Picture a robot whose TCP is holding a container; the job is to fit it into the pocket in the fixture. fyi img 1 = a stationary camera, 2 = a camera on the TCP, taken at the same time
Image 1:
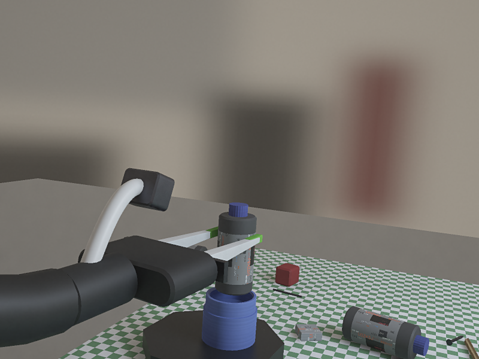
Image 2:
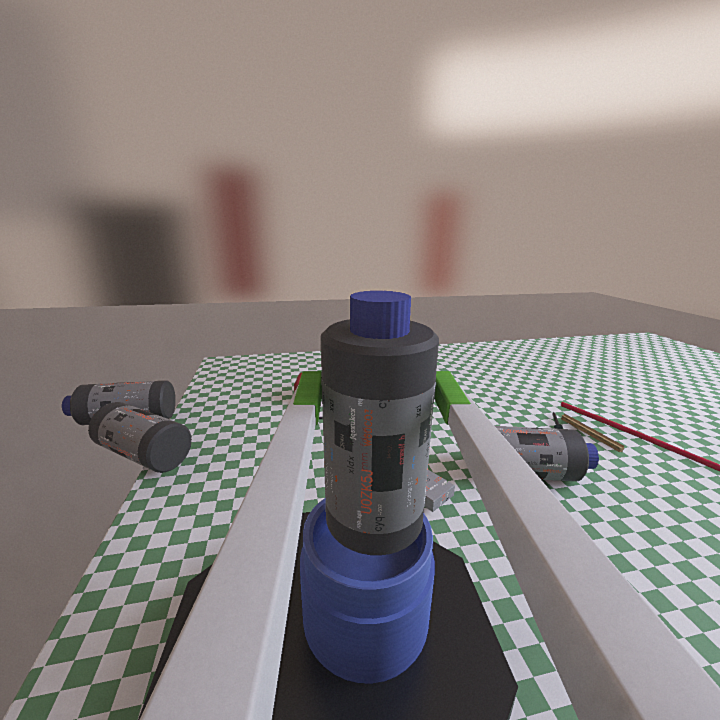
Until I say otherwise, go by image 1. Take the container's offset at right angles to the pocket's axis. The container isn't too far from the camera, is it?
No, it isn't.
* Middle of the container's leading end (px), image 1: (233, 289)
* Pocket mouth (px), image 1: (231, 294)
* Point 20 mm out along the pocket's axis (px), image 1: (232, 276)
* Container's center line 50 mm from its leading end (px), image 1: (236, 245)
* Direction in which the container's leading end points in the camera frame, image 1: [-0.06, 0.99, 0.13]
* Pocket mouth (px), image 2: (367, 528)
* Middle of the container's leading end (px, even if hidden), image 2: (374, 518)
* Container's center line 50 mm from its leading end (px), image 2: (377, 415)
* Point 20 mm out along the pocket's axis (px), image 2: (368, 491)
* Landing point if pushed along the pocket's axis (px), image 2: (373, 529)
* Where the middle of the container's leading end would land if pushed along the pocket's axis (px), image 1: (233, 294)
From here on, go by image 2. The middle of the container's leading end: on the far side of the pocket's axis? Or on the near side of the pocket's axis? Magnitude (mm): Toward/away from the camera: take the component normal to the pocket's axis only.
0 mm
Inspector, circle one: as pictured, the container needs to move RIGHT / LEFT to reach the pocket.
Left
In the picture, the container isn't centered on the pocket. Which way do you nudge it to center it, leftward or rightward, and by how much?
Leftward, 3 mm
